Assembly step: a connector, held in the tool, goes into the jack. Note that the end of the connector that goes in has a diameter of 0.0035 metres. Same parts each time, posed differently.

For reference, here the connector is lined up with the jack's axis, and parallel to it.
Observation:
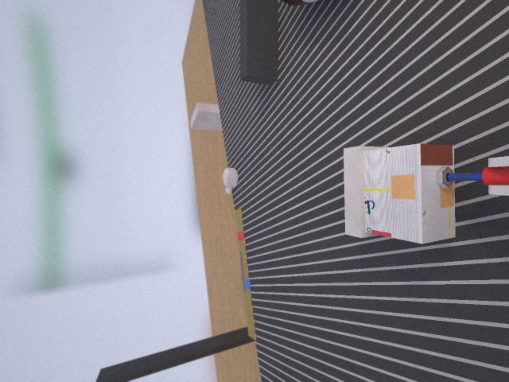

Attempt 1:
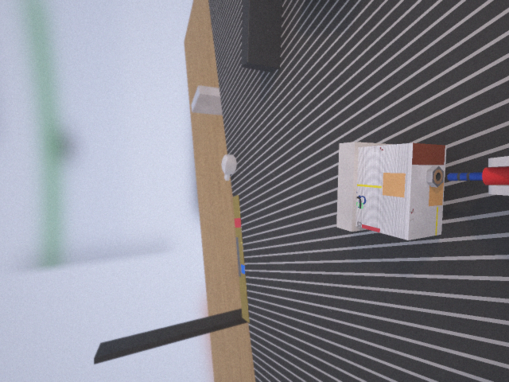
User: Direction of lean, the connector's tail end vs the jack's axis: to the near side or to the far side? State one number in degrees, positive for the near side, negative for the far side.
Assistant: 0
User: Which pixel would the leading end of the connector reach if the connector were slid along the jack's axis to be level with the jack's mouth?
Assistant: (439, 176)
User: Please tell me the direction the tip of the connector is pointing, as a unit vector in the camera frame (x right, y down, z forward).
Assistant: [-0.42, 0.00, 0.91]

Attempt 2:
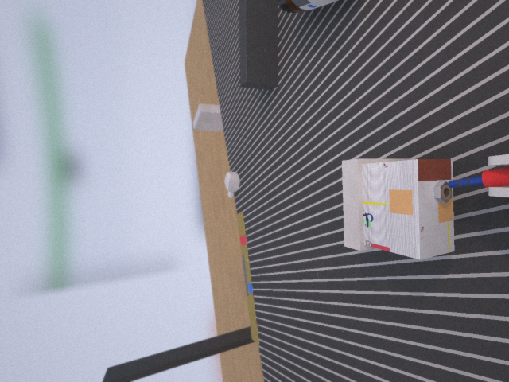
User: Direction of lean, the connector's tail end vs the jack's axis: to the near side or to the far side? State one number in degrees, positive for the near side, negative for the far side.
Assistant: 1
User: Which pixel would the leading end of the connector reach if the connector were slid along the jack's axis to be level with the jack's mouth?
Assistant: (448, 184)
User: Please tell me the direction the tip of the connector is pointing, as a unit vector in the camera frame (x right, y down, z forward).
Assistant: [-0.40, 0.15, 0.91]

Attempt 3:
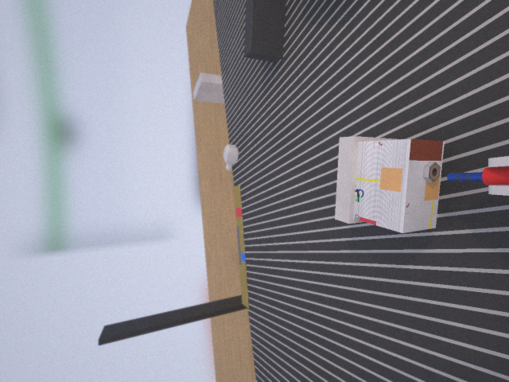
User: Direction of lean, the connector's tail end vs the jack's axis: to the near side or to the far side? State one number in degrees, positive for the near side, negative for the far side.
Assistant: 0
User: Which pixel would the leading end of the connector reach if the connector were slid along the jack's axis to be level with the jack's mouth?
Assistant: (433, 175)
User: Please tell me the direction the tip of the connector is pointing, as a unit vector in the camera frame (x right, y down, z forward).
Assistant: [-0.42, 0.00, 0.91]

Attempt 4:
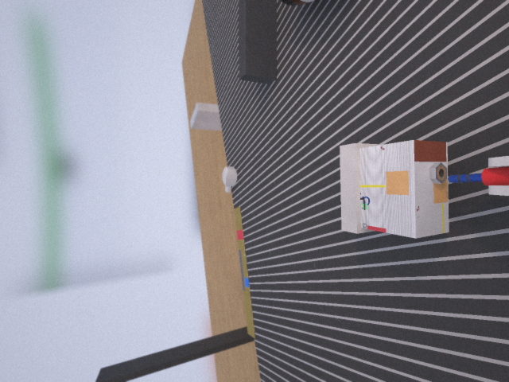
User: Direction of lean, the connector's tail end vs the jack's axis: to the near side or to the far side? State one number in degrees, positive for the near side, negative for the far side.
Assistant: 3
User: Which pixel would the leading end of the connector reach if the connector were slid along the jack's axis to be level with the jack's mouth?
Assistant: (442, 179)
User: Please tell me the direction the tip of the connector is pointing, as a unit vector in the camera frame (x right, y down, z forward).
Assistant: [-0.37, 0.04, 0.93]
